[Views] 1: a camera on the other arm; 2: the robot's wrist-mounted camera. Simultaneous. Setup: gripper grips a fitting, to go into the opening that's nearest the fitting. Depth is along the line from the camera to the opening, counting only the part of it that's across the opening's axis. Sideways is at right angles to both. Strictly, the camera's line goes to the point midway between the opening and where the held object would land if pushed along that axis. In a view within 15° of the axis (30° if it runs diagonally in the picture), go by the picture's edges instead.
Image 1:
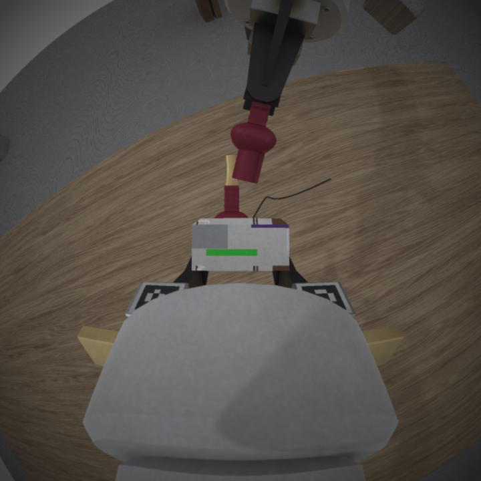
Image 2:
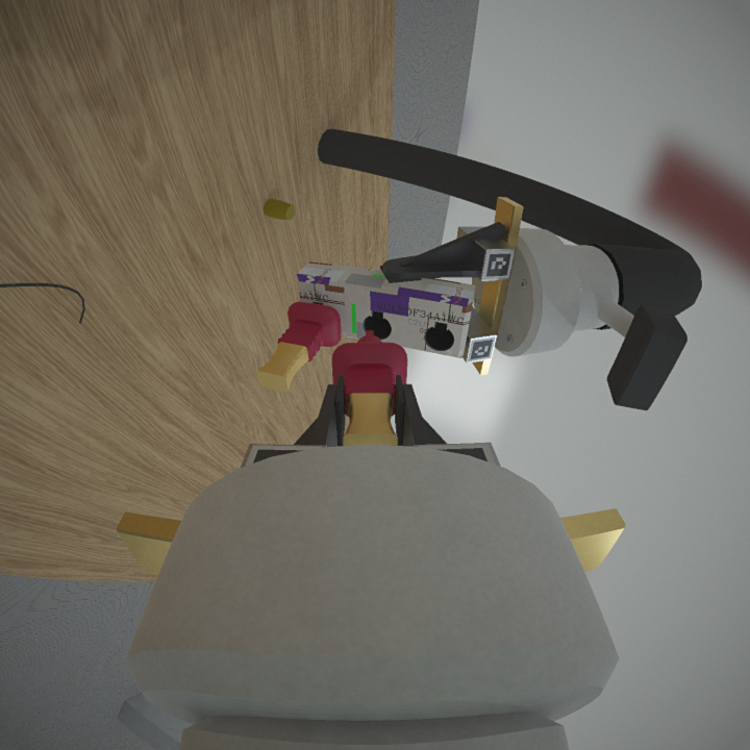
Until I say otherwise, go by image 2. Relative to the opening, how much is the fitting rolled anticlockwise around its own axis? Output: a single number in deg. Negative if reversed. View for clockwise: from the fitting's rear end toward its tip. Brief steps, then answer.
Across its tip, its midline runs from (356, 347) to (382, 347)
Matched to the opening, that would run from (356, 346) to (382, 347)
So it's rolled about 2° anticlockwise
Final answer: 2
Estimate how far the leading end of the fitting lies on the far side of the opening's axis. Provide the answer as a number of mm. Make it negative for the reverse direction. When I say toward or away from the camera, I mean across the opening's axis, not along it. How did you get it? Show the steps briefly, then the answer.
Image 2: tip at (369, 347), opening at (377, 327)
Image 1: tip at (242, 180), opening at (229, 228)
Let g be the gap along the axis, d the offset away from image 2's camera, and s the offset to the right in image 2
s ≈ 1.2 mm
In image 2 it looks 8.9 mm out along the axis: 0.61 g + 0.79 d = 8.9
In image 1 it looks 25.0 mm out along the axis: 1.0 g - 0.04 d + 0.08 s = 25.0
Solving: g = 24.6 mm, d = -7.7 mm
Final answer: -7.7
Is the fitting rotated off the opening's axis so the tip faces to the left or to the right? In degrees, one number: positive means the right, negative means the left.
-11
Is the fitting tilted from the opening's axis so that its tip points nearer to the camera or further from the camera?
further
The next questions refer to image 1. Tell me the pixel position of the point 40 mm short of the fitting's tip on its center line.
(260, 107)
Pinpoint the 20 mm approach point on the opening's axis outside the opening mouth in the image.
(229, 191)
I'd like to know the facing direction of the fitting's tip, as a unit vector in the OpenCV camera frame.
[-0.23, 0.94, 0.26]
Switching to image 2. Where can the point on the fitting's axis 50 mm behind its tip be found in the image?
(370, 413)
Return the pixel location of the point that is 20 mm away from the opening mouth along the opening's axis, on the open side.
(364, 351)
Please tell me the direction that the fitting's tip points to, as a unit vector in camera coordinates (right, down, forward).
[-0.01, -0.47, 0.88]
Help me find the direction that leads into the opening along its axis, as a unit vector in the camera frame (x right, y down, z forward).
[0.29, -0.63, 0.72]
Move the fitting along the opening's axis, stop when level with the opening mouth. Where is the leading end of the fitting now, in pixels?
(385, 317)
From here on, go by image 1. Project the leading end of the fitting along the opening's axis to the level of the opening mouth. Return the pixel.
(242, 228)
